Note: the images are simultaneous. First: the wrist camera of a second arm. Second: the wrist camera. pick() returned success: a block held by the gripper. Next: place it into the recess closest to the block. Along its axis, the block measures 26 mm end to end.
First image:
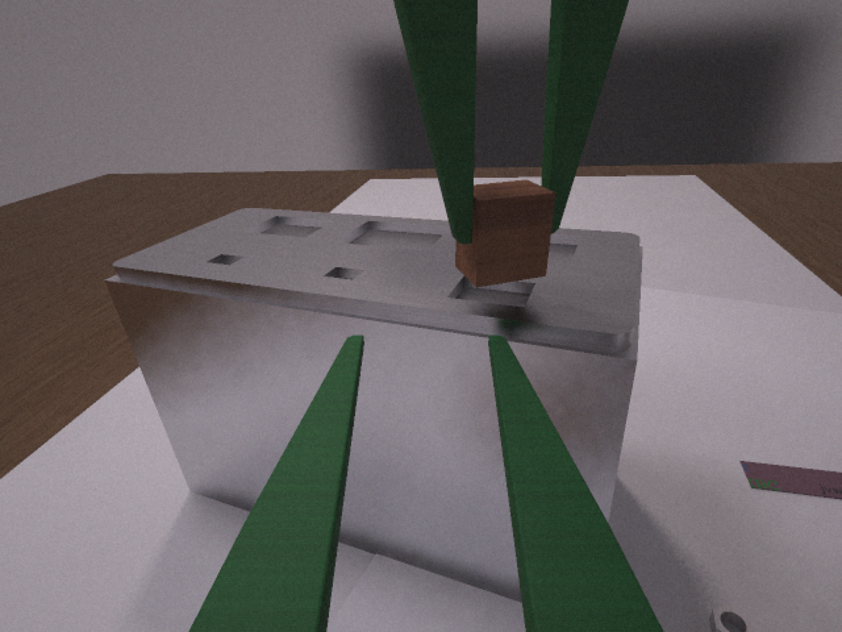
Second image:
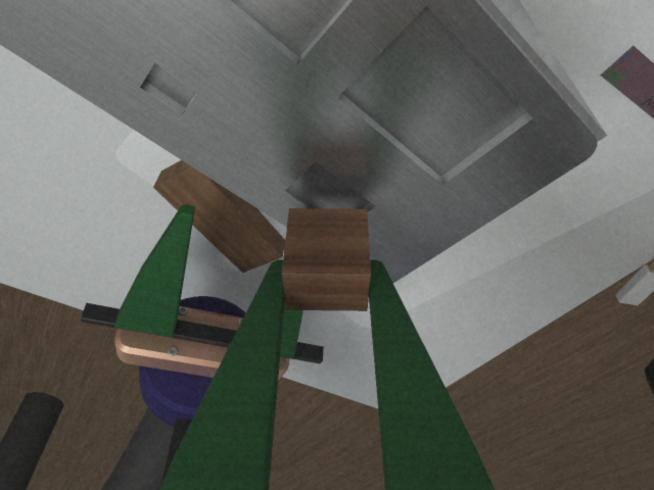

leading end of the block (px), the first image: (499, 271)
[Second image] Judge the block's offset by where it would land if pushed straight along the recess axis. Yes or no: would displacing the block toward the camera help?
Yes
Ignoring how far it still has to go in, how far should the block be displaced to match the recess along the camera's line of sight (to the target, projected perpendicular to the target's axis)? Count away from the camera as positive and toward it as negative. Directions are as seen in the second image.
-4 mm
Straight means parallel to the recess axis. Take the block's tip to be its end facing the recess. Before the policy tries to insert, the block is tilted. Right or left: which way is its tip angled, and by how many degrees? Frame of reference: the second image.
Left, 2 degrees
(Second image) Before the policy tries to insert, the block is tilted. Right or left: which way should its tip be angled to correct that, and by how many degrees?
Right, 2 degrees
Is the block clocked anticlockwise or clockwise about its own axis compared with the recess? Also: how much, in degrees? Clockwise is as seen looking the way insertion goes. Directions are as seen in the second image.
anticlockwise, 41 deg
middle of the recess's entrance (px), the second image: (327, 201)
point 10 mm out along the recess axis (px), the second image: (325, 222)
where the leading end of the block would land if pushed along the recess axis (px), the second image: (329, 210)
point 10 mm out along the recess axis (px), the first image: (492, 262)
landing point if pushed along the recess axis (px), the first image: (499, 294)
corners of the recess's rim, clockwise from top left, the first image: (464, 275), (535, 283), (524, 307), (446, 297)
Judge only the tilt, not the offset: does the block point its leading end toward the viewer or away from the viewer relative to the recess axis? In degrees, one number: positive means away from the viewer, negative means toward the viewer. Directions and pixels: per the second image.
-1
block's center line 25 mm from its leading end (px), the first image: (504, 193)
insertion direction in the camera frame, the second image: [0.06, -0.71, 0.71]
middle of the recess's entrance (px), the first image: (492, 290)
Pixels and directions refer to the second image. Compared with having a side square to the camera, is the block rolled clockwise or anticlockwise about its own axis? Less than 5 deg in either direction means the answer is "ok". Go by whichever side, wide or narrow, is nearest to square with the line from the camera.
ok
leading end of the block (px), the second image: (328, 227)
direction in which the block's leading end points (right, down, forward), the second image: [0.02, -0.73, 0.69]
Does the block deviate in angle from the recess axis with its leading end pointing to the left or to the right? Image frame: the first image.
left
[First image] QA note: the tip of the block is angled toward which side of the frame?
Left
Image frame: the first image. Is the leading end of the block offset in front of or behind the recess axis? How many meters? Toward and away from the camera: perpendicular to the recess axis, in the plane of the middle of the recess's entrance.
in front, 0.003 m
